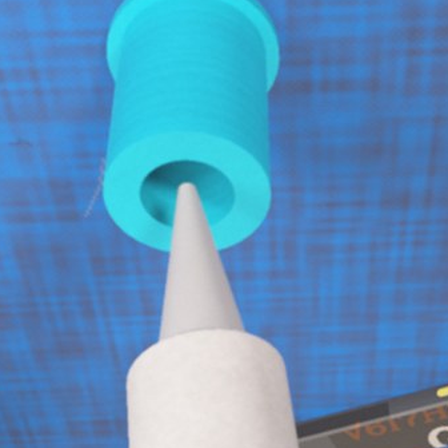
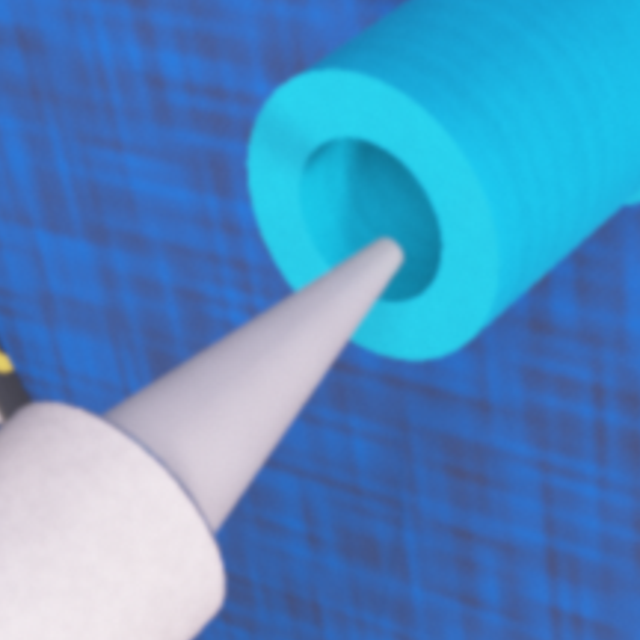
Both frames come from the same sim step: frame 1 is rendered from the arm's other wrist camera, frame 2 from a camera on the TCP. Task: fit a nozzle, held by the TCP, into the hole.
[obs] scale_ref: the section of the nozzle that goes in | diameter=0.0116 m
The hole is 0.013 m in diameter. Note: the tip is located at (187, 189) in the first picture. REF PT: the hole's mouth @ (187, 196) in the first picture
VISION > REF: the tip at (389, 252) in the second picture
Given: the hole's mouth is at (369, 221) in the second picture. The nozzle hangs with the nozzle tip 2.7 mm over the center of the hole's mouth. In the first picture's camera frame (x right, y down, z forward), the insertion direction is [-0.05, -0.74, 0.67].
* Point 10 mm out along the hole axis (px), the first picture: (185, 249)
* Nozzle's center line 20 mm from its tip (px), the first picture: (199, 304)
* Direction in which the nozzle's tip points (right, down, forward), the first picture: [-0.15, -0.74, 0.65]
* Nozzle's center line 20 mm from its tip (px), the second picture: (220, 415)
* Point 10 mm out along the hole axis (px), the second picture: (287, 285)
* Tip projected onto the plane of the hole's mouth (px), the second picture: (410, 235)
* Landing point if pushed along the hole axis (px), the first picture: (187, 175)

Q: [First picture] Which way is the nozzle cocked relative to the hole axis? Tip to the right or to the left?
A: Left

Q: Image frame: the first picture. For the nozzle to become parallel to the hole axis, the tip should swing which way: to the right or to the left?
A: Right

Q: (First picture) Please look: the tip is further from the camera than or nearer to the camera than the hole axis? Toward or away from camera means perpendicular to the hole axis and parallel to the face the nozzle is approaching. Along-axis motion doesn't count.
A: Nearer

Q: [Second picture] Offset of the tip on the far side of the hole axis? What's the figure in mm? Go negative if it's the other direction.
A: -3

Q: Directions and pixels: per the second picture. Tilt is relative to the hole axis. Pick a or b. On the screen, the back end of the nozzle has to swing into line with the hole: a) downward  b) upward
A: b

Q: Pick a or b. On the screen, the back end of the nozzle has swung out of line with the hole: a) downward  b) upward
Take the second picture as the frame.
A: a
